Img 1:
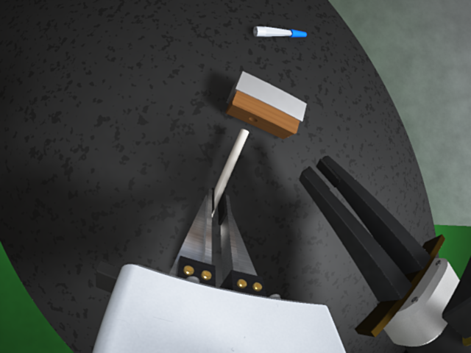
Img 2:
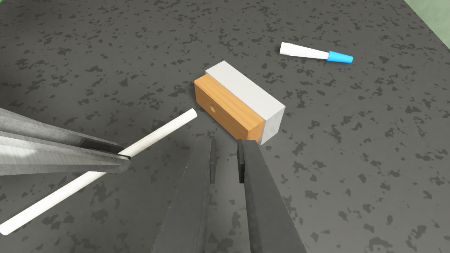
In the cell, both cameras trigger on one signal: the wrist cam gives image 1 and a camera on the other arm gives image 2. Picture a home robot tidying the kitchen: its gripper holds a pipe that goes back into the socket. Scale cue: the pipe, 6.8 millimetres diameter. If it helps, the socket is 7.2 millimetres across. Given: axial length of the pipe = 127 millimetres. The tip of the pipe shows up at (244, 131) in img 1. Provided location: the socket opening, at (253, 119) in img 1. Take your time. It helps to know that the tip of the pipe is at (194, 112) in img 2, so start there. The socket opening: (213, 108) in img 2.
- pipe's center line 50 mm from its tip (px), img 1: (220, 187)
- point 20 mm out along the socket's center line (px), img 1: (246, 140)
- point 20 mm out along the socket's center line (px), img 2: (191, 122)
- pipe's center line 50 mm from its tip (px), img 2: (130, 151)
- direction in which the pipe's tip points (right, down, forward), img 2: [0.79, -0.52, 0.31]
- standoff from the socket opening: 14 mm
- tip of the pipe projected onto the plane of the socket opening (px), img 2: (209, 103)
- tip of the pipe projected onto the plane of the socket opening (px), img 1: (249, 116)
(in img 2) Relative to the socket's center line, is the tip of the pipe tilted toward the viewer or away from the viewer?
toward
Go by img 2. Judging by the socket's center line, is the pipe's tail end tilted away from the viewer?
yes
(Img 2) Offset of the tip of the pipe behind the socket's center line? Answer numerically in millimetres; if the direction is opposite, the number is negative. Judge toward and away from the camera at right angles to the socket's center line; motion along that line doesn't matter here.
0
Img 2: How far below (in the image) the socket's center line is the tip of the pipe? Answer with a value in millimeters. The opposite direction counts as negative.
-5
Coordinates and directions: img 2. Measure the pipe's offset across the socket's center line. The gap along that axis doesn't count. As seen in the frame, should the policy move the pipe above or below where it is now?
Below
